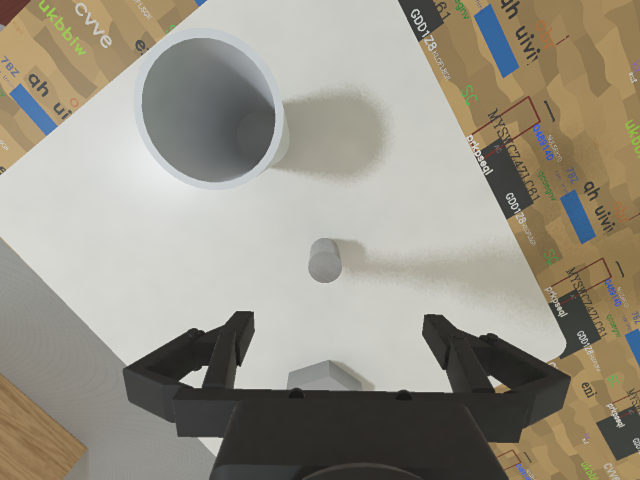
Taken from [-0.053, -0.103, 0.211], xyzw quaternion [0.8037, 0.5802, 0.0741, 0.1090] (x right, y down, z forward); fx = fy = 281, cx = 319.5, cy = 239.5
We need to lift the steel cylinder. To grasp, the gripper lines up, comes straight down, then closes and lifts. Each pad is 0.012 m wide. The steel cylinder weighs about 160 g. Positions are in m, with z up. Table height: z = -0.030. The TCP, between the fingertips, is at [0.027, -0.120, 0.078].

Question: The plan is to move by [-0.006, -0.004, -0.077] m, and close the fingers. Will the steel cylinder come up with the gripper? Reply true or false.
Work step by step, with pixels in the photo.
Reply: Open fingertips: [269, 263] and [382, 265]
Their height above the table: 0.032 m
Way in: clear.
The fingers overlap it by 0.008 m from their tips.
Width at the pads: 0.025 m
Once gripped, the pads press on it head-on.
Weight: about 160 g
Center of mass: [324, 258], 0.000 m horizontally from the middle of where it's gripped
The pads can hold that.
Answer: true

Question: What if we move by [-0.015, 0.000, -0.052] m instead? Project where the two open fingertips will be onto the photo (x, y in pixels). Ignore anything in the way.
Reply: [263, 262] and [392, 264]

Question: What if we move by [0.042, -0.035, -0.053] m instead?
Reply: [248, 343] and [366, 345]

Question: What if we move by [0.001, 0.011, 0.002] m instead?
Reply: [273, 319] and [445, 322]

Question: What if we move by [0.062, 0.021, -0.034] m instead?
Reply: [327, 361] and [455, 363]
